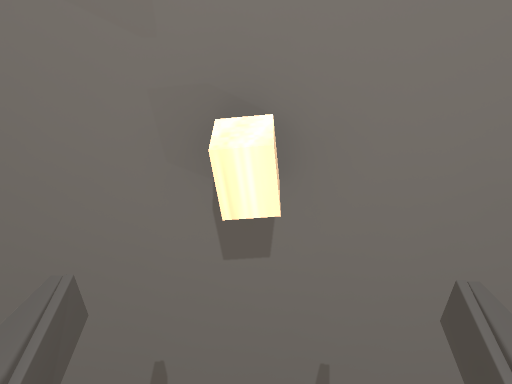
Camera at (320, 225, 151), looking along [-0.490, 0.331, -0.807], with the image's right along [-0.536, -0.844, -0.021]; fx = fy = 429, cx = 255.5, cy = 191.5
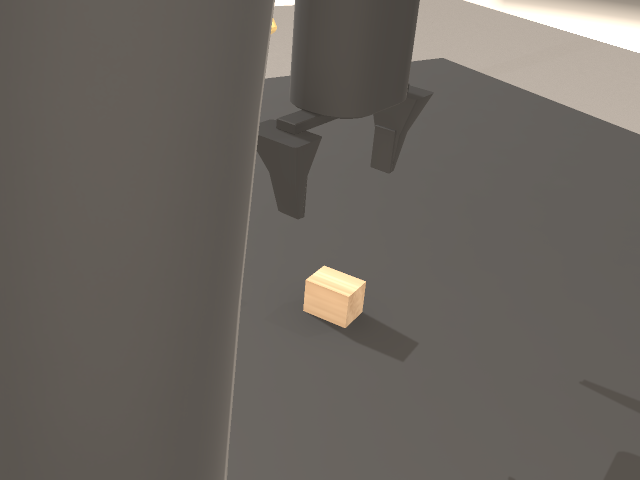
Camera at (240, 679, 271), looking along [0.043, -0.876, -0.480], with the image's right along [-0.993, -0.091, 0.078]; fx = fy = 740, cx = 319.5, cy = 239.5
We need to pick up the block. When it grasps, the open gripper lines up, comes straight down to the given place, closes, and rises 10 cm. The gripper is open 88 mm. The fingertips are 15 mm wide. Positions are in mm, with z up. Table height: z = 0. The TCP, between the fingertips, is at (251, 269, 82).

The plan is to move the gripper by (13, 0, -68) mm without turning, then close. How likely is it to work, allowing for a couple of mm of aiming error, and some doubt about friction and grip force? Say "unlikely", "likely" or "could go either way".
could go either way
